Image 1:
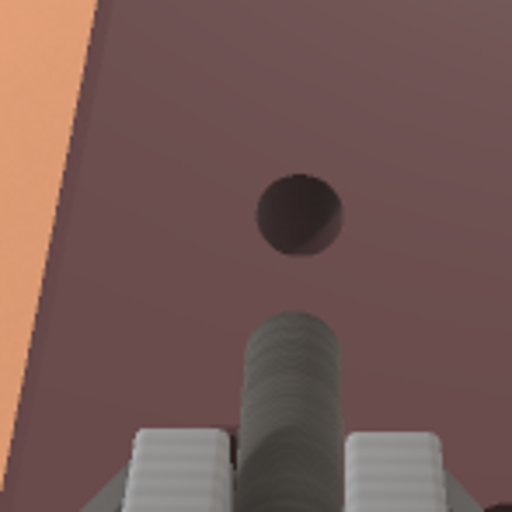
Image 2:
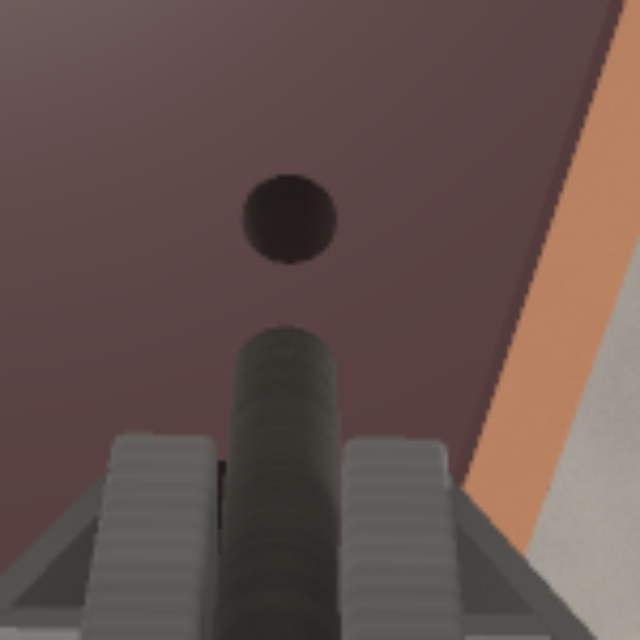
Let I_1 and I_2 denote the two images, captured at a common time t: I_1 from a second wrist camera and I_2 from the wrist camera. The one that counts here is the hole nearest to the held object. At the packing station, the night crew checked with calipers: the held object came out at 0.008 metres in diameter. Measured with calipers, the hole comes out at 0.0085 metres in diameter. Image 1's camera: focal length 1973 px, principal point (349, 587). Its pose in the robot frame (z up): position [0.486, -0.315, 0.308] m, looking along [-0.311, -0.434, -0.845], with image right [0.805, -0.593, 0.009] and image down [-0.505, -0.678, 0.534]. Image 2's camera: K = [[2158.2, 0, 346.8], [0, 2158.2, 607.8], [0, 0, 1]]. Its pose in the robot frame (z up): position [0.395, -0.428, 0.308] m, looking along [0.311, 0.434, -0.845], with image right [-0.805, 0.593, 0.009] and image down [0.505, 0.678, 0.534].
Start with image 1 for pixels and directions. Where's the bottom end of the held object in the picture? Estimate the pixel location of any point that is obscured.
(293, 351)
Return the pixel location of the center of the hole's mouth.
(299, 216)
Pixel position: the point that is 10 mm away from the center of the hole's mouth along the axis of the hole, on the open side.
(298, 256)
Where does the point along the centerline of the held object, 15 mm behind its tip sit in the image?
(290, 434)
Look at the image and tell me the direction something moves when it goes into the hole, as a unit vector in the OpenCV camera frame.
[-0.01, -0.53, 0.85]
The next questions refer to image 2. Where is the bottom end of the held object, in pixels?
(285, 369)
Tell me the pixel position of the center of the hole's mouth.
(289, 219)
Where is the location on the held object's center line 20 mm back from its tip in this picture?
(281, 496)
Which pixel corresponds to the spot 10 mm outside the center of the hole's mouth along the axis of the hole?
(287, 264)
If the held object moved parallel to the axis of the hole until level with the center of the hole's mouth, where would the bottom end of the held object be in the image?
(290, 219)
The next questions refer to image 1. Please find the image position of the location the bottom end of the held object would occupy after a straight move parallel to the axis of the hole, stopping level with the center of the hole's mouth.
(298, 216)
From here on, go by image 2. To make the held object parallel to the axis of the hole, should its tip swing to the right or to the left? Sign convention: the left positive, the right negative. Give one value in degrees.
0.0
